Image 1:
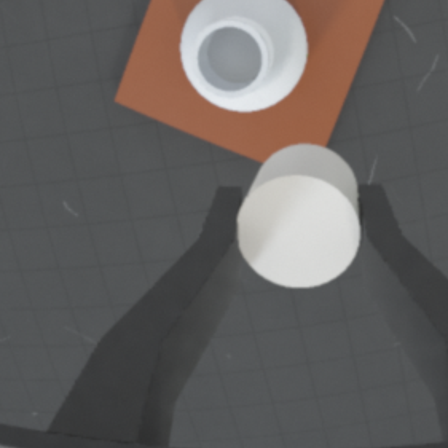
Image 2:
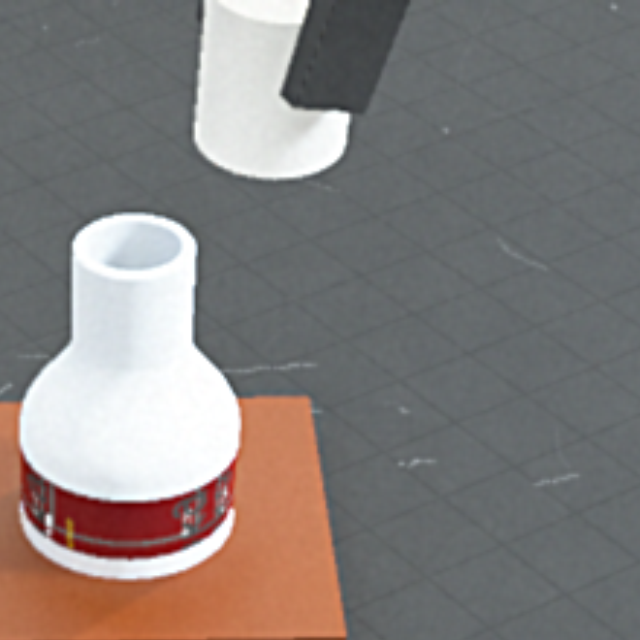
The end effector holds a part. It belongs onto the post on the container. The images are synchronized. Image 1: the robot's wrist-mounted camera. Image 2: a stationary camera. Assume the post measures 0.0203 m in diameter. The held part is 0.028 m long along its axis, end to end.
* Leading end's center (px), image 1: [305, 193]
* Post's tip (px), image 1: [229, 59]
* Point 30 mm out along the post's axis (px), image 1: [211, 73]
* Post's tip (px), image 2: [134, 245]
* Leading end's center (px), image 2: [269, 138]
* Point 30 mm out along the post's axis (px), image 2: [139, 72]
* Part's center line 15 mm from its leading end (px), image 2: [278, 57]
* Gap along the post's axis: 3 mm
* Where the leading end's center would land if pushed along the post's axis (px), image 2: [268, 152]
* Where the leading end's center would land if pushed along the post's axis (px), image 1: [306, 190]

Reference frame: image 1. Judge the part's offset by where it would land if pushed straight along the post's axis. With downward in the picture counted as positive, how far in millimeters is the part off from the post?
+34 mm

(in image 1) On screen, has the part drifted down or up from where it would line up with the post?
Down

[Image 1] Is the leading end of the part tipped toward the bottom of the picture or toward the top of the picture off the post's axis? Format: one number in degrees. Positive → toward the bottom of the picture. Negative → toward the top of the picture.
0

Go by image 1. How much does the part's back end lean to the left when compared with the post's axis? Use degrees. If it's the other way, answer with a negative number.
+4

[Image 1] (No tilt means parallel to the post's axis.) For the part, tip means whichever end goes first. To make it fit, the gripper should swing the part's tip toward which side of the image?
Left

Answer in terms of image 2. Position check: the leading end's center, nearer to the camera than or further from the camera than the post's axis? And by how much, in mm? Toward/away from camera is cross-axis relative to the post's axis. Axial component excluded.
32 mm further

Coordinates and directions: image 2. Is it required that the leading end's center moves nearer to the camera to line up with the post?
Yes
